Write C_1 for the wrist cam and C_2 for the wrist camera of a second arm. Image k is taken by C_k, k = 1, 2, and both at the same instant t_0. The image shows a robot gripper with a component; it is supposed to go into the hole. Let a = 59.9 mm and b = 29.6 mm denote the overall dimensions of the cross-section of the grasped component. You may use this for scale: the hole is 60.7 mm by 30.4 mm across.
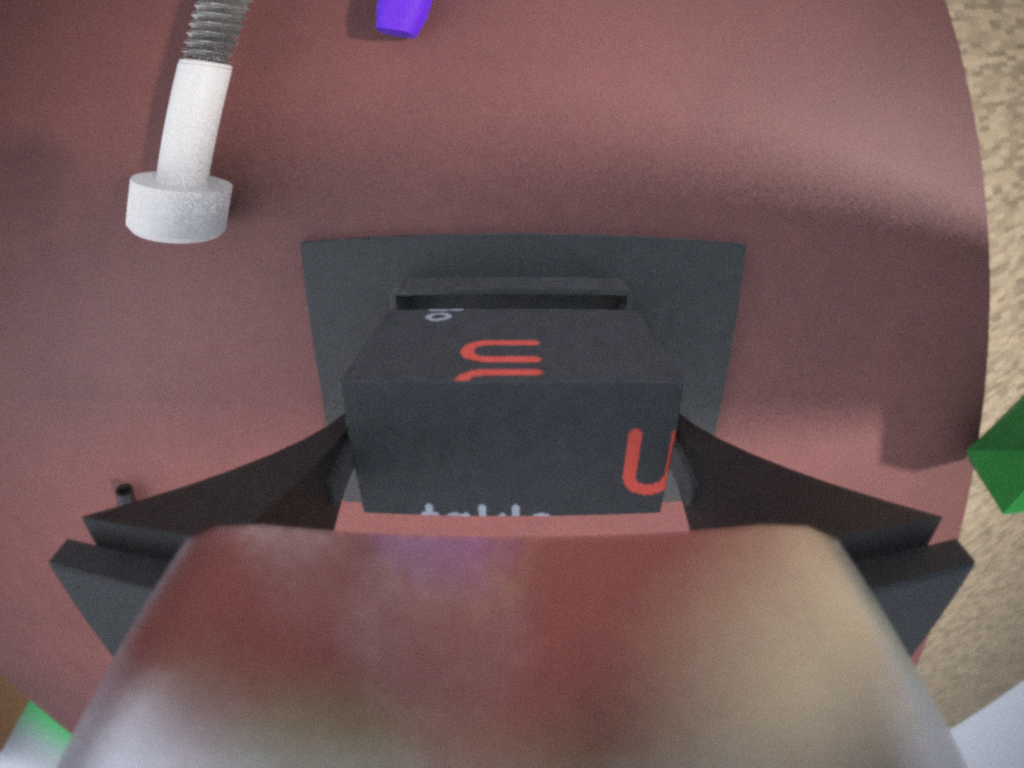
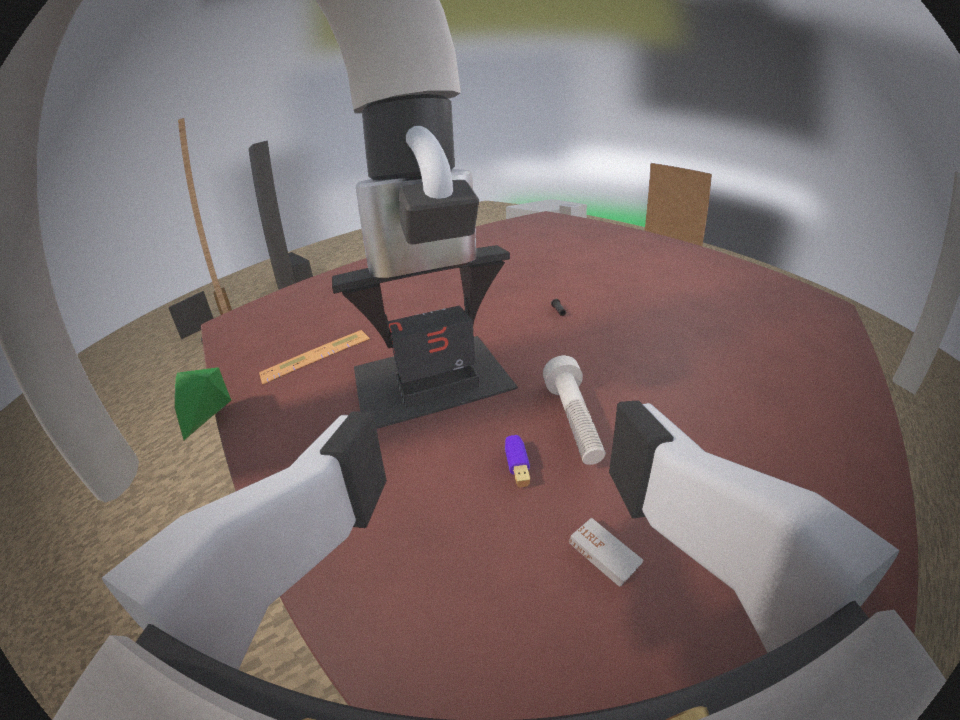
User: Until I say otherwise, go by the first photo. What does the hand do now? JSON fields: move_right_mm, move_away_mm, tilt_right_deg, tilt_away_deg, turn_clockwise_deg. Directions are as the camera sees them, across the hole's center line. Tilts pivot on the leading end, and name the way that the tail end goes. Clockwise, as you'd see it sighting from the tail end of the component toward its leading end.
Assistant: {"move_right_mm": -0.1, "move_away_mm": 0.0, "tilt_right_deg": 0, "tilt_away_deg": 0, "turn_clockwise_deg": 0}

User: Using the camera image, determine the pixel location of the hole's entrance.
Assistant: (511, 348)

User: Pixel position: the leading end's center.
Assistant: (511, 365)

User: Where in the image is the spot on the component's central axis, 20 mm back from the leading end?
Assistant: (511, 403)

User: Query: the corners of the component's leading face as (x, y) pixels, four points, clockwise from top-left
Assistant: (388, 309), (635, 309), (624, 416), (399, 416)

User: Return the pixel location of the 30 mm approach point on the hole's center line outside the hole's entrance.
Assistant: (511, 401)

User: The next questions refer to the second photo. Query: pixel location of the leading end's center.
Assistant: (434, 364)

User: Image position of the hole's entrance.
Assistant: (436, 375)

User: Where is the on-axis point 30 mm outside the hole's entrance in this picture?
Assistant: (431, 344)

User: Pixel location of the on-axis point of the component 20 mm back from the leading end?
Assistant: (431, 343)

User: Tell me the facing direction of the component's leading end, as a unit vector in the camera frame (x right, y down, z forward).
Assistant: [0.04, 0.83, 0.56]

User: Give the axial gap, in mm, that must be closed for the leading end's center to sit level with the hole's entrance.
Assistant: 11.1 mm

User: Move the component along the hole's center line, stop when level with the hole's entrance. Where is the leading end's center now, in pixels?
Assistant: (436, 375)

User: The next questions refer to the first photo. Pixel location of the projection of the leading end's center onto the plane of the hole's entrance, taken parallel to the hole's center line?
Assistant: (511, 348)

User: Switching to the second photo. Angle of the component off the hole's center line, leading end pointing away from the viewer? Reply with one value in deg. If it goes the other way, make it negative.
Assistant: 0.0
